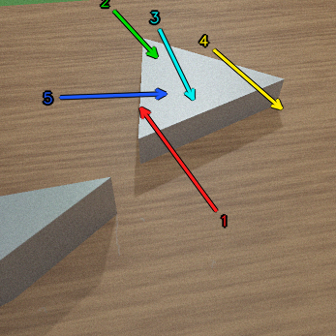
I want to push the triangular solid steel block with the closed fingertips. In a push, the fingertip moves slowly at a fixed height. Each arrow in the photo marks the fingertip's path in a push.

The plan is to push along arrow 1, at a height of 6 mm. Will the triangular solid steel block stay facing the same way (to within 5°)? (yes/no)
no
